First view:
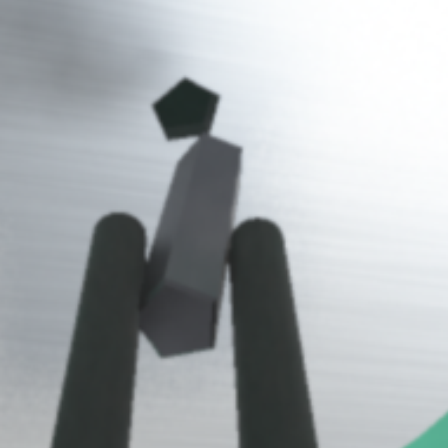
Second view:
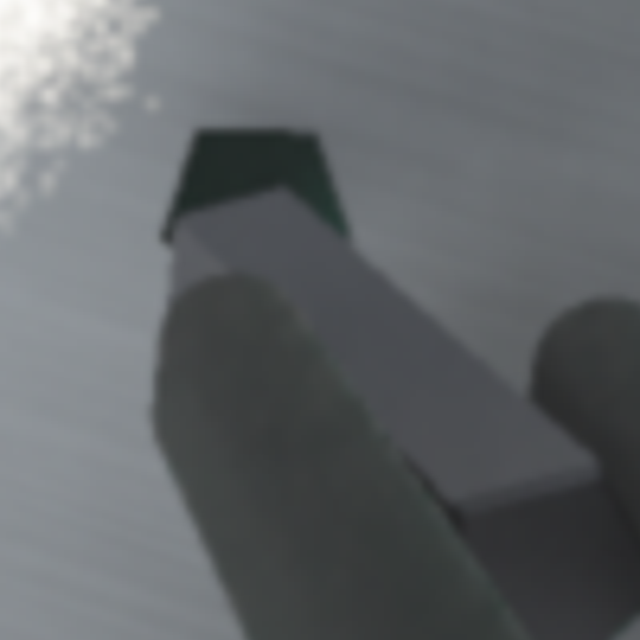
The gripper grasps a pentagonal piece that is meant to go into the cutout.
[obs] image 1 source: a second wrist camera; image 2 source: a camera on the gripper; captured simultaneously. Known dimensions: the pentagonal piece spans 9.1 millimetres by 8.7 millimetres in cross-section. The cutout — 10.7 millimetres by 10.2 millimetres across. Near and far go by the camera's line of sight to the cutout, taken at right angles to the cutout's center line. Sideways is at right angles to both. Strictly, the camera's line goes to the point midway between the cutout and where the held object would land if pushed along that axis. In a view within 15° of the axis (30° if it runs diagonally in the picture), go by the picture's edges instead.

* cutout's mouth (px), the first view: (186, 110)
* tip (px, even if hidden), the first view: (212, 163)
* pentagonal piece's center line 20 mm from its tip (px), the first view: (197, 230)
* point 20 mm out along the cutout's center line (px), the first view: (217, 172)
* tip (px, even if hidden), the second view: (244, 272)
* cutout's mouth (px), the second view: (255, 210)
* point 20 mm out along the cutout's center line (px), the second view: (242, 280)
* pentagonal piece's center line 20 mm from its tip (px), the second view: (371, 401)
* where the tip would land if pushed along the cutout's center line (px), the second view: (255, 212)
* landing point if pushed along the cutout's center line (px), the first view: (186, 110)
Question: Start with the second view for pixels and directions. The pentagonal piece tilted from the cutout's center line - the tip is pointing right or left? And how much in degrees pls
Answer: 18 deg left
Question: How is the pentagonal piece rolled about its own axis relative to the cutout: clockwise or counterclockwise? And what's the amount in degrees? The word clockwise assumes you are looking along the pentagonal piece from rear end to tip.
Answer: 12 deg counterclockwise
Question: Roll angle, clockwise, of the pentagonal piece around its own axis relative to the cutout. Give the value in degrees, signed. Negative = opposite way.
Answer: -12
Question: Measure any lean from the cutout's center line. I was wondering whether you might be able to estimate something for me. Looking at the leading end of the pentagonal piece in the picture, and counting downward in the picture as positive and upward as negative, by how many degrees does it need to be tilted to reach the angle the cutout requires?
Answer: +5°
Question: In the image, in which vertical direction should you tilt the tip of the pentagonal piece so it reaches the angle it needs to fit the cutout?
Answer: Down
